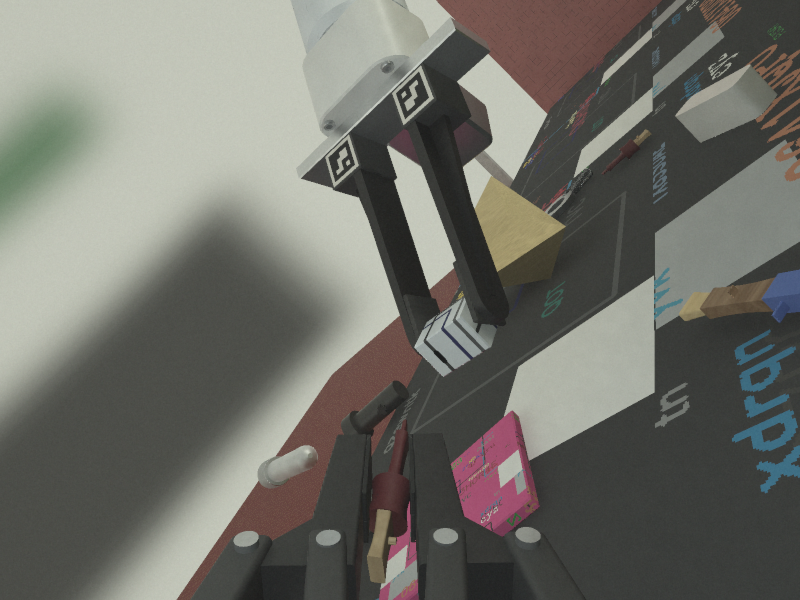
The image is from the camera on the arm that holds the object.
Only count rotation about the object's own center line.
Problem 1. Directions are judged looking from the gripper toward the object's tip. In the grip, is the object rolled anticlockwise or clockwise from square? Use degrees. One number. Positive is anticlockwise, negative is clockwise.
2.3
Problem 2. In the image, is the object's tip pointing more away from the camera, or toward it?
away
